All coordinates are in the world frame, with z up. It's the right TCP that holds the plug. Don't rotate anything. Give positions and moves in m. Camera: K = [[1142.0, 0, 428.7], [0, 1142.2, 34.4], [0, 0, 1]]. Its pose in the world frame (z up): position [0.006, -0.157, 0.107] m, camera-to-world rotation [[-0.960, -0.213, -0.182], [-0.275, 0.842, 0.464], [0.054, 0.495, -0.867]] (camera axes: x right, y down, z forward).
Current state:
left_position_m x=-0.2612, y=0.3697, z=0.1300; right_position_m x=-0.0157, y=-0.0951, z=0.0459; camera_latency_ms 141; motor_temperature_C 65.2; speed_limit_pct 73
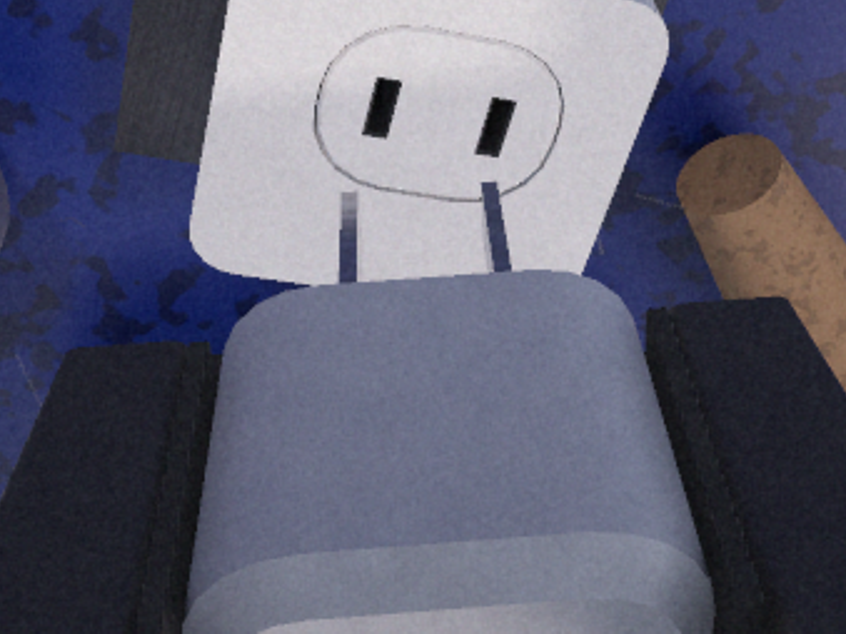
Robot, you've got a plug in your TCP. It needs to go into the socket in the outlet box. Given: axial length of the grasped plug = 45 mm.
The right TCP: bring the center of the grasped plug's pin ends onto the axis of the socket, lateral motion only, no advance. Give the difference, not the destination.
x=-0.0035, y=0.0017, z=0.0000

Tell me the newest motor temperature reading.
65.2 C
